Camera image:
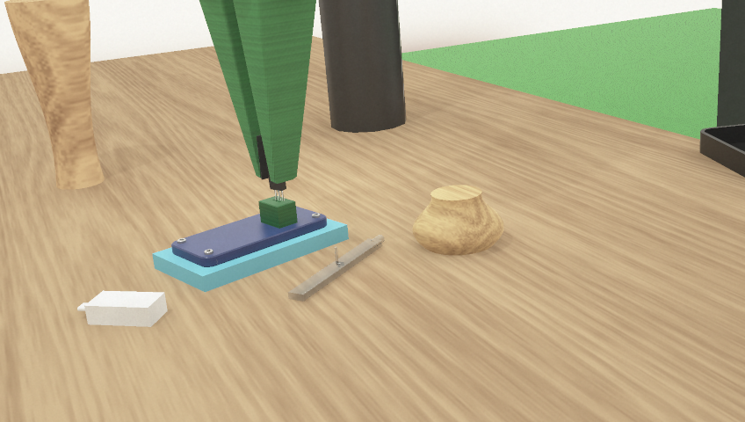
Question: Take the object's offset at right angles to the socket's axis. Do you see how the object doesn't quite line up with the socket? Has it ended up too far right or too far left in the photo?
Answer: It's ended up too far right.
